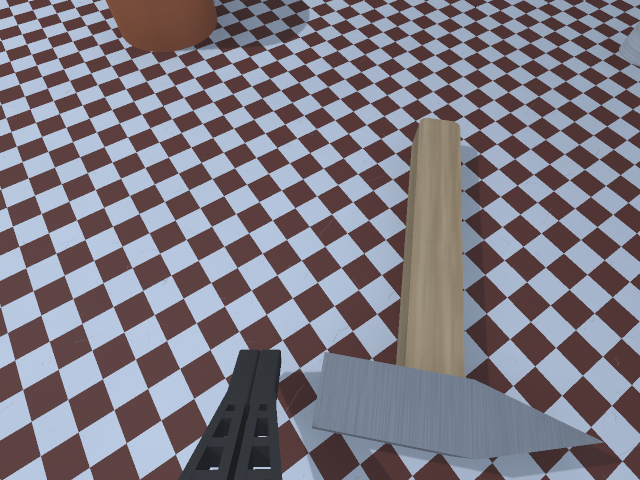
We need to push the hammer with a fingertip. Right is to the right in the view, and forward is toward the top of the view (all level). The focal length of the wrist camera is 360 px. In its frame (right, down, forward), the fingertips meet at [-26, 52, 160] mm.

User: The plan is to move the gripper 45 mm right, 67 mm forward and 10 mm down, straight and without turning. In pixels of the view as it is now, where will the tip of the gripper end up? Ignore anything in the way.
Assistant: [353, 237]

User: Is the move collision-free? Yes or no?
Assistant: Yes

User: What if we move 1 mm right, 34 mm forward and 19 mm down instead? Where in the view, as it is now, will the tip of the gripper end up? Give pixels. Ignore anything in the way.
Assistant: [271, 298]

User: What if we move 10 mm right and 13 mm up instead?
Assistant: [280, 350]

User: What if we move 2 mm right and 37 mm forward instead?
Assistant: [270, 278]
